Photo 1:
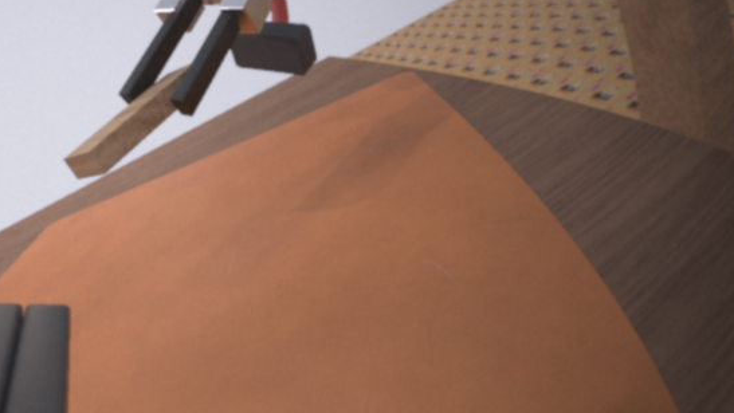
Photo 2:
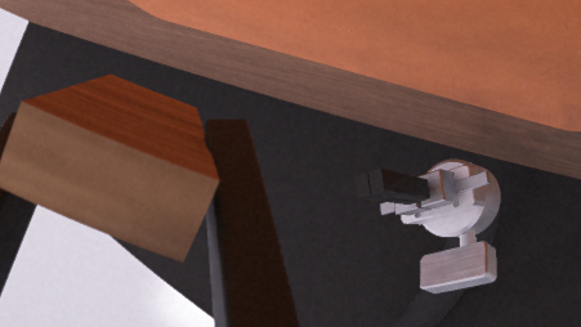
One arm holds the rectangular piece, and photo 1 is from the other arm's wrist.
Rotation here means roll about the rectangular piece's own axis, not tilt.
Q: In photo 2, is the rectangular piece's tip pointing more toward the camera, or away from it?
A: away
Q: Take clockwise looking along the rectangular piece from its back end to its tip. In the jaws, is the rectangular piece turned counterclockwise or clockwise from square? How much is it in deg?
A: 20° clockwise
